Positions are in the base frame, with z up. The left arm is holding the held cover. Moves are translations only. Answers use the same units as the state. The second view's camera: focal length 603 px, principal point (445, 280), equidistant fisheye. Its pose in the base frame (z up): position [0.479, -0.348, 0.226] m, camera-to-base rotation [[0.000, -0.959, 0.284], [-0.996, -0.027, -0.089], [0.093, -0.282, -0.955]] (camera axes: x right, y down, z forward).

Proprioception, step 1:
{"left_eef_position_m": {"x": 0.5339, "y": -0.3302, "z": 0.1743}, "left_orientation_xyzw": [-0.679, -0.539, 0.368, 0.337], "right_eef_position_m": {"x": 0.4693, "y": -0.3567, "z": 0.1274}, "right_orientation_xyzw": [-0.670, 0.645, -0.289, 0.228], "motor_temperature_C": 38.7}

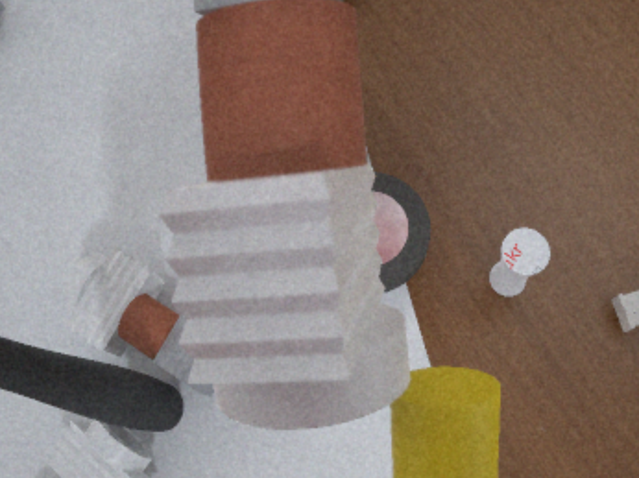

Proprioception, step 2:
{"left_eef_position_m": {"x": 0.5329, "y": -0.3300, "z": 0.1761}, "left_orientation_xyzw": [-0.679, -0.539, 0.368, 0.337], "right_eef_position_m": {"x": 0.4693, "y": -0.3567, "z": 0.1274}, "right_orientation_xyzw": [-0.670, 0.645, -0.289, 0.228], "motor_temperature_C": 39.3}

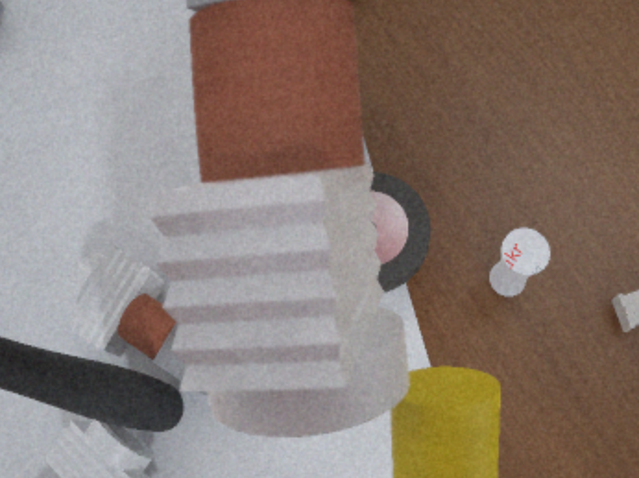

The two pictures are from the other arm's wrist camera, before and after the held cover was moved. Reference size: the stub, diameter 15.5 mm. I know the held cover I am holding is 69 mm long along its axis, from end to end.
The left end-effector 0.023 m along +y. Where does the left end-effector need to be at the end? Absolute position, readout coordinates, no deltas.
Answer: {"x": 0.5329, "y": -0.3070, "z": 0.1761}

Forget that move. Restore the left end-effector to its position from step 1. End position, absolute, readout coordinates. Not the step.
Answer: {"x": 0.5339, "y": -0.3302, "z": 0.1743}
